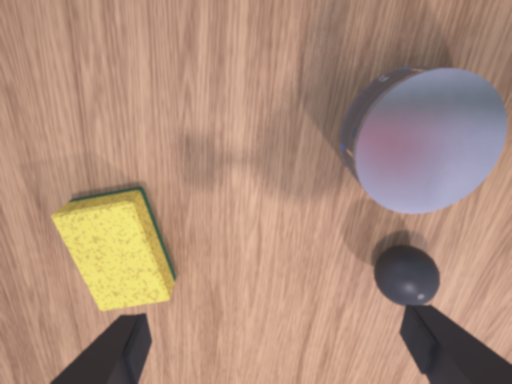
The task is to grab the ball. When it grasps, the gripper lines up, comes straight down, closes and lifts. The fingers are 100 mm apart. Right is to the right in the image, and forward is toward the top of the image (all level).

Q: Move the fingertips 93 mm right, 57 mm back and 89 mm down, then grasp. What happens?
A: It's held firmly, and lifts cleanly.

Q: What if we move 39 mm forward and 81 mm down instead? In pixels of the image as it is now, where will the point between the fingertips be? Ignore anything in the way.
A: (267, 163)

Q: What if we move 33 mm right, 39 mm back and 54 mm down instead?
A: (320, 298)

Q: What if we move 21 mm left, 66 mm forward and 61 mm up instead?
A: (162, 321)

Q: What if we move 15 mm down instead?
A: (273, 295)
